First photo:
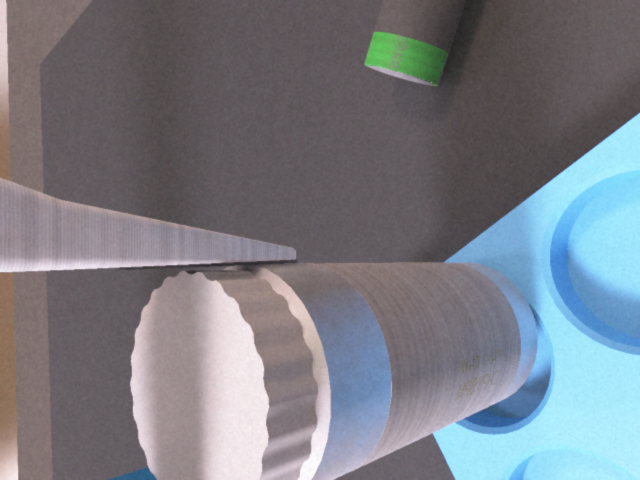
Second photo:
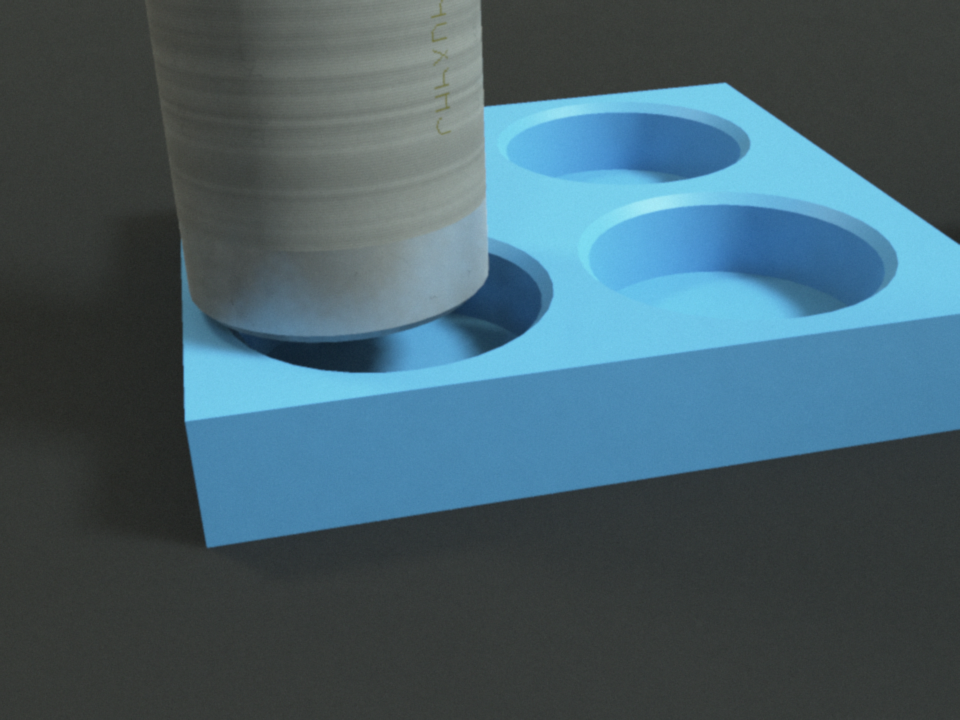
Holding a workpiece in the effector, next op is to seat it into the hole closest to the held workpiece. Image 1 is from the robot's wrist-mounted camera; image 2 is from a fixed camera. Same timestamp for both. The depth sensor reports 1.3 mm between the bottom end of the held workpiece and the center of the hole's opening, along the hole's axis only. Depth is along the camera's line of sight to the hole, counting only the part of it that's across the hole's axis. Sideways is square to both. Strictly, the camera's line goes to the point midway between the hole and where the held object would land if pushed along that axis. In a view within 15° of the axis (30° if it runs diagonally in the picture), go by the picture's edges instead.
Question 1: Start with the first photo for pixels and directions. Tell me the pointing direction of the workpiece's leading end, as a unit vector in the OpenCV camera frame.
[0.68, 0.03, 0.73]
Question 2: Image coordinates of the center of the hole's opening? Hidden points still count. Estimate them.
(475, 354)
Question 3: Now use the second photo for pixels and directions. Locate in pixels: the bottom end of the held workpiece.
(341, 283)
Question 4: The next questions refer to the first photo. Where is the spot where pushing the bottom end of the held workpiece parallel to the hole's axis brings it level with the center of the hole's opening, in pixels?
(470, 331)
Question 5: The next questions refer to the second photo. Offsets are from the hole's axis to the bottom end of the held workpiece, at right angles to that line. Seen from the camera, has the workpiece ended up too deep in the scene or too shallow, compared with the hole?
Too deep
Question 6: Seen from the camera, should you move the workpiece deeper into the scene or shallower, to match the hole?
Shallower
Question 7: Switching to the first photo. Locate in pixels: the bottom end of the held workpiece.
(468, 331)
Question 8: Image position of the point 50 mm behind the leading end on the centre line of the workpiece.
(389, 349)
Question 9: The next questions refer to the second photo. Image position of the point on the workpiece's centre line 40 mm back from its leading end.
(320, 51)
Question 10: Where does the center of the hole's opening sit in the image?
(388, 291)
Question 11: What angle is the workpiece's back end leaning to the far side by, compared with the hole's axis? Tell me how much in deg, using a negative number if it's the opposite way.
+3
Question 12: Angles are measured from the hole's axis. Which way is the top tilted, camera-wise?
Away from the camera.
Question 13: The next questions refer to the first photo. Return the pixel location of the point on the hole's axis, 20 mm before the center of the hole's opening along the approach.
(445, 362)
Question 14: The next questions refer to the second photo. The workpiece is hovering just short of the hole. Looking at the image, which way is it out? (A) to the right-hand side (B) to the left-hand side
B
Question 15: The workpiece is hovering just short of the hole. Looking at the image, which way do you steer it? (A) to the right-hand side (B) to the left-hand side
A
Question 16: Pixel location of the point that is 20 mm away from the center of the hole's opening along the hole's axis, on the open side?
(380, 182)
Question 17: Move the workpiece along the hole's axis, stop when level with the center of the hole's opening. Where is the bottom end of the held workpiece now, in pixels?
(341, 290)
